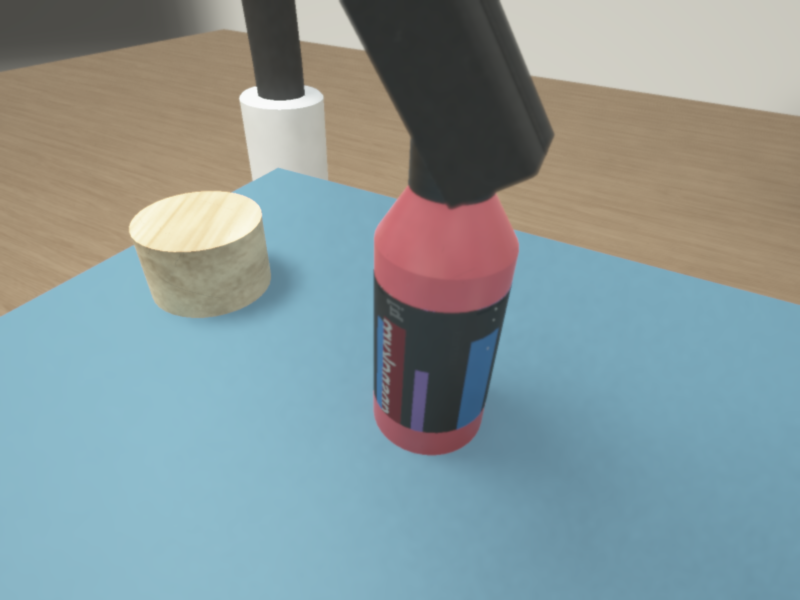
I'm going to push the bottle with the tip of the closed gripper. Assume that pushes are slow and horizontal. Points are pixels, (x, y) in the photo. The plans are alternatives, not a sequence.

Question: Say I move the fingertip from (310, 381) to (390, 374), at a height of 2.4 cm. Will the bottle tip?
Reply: No.

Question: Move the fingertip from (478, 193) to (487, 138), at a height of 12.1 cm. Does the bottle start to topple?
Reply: Yes.

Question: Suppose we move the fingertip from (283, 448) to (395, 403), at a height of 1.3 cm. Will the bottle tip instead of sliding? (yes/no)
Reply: no

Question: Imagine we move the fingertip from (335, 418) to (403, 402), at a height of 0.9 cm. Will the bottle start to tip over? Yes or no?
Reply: No
